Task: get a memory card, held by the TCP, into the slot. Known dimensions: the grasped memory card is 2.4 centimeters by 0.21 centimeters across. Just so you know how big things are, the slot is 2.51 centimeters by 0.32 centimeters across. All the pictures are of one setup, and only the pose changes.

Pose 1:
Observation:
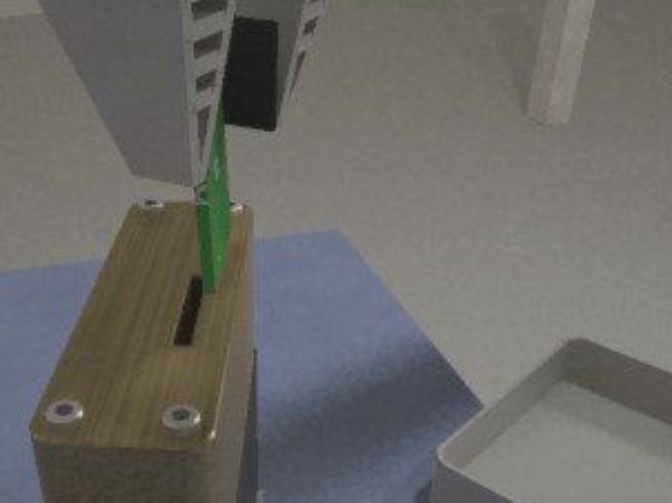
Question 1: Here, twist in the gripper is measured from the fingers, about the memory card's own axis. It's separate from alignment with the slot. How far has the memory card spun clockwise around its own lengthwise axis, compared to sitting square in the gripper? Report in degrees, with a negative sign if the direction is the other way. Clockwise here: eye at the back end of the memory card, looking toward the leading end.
-22
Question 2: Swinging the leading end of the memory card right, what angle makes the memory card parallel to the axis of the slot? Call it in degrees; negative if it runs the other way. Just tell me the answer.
-2
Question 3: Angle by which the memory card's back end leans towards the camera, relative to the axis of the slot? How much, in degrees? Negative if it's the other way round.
1
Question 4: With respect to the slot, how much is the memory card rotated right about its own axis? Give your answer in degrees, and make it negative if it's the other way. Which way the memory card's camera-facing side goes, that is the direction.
-1
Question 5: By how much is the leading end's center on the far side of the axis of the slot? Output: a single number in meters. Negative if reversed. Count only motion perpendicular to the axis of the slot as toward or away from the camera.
-0.0009
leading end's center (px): (218, 259)
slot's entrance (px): (190, 307)
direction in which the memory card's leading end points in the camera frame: [0.06, 0.81, 0.59]
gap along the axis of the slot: 0.0102 m

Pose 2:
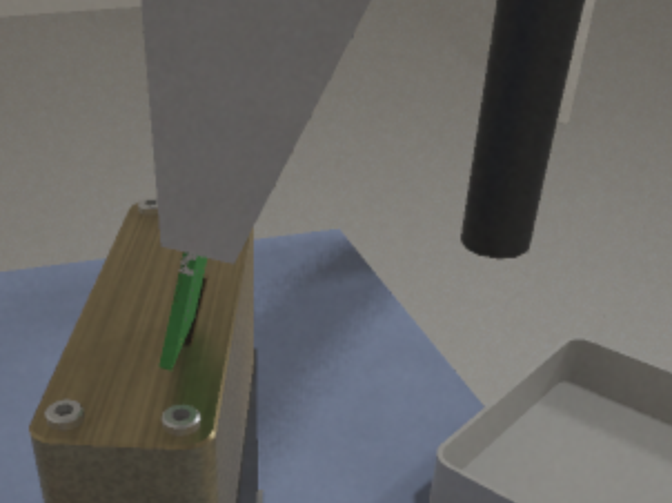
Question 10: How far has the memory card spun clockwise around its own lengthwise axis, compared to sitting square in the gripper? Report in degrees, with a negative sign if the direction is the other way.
2
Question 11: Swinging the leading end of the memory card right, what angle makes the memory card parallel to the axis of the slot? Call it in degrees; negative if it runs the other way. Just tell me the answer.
15
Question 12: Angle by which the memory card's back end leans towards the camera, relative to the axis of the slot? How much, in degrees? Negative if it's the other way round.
-9
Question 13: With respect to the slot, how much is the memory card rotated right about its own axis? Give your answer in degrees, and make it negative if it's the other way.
-2
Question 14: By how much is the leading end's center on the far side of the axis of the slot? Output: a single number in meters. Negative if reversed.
-0.0156
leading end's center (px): (177, 341)
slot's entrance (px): (190, 307)
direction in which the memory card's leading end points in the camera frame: [-0.22, 0.88, 0.42]
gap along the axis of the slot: 0.0027 m

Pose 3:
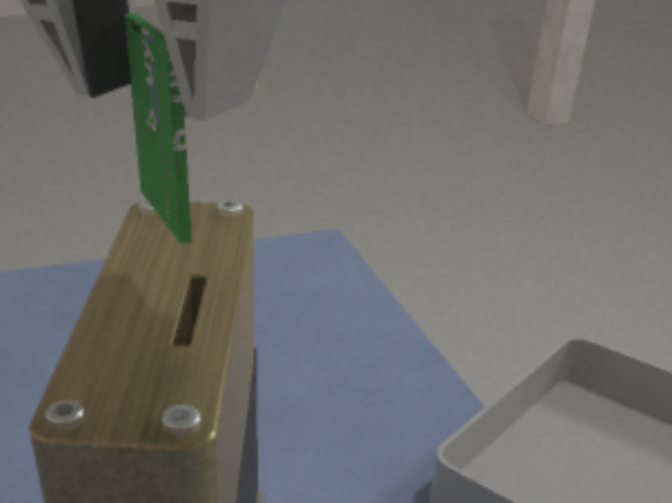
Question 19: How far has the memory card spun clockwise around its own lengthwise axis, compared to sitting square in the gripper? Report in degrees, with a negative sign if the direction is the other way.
27
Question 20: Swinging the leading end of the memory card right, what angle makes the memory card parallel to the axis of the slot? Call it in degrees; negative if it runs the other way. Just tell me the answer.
0
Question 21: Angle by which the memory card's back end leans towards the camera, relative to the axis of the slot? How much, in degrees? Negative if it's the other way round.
0
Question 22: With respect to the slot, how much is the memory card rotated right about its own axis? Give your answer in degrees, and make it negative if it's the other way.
26
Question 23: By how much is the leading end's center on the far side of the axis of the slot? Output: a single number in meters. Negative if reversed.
0.0041
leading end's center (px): (164, 216)
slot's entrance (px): (190, 307)
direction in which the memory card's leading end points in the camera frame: [0.03, 0.82, 0.58]
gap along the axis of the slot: 0.0168 m
